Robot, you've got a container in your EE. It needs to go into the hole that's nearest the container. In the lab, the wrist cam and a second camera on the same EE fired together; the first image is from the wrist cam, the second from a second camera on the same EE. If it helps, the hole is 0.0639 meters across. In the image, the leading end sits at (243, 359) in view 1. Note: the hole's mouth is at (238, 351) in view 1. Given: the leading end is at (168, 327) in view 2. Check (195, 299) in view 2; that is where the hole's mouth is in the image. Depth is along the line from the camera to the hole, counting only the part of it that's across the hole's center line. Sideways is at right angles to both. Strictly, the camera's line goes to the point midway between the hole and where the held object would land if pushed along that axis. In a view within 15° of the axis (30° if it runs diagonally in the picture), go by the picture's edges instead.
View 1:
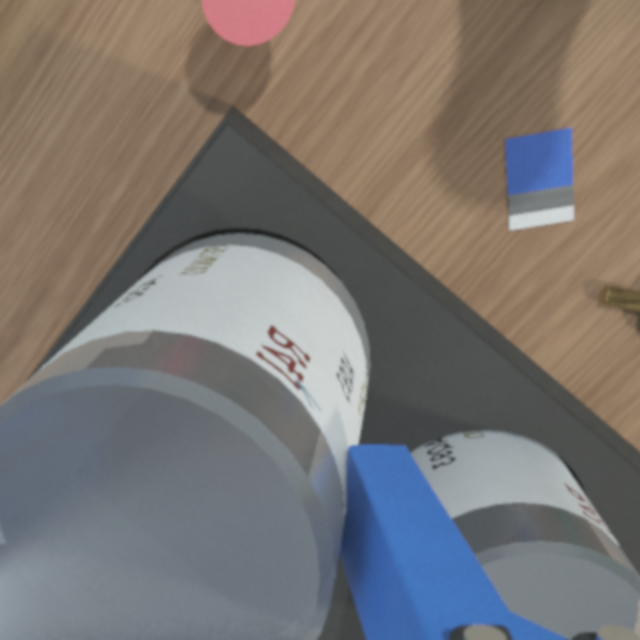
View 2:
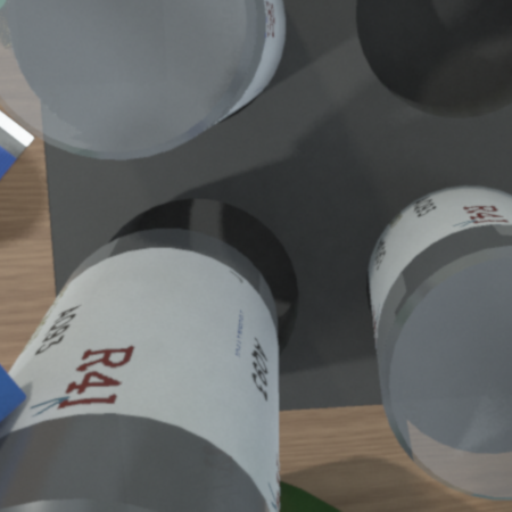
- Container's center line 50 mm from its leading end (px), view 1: (203, 432)
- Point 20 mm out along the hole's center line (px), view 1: (236, 374)
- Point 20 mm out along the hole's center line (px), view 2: (181, 324)
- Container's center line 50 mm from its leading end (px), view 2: (136, 441)
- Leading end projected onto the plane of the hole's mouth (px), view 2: (183, 303)
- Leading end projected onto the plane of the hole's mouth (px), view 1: (244, 337)
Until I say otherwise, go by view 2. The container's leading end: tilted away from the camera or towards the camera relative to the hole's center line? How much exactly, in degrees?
Towards, 2.7°
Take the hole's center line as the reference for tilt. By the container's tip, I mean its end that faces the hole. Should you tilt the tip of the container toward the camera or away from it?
away
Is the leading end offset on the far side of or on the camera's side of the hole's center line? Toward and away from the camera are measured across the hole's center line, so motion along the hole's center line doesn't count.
Far side
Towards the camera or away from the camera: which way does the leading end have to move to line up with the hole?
Towards
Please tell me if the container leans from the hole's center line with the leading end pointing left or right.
Left
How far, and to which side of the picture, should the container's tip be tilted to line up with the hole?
7.7° to the right
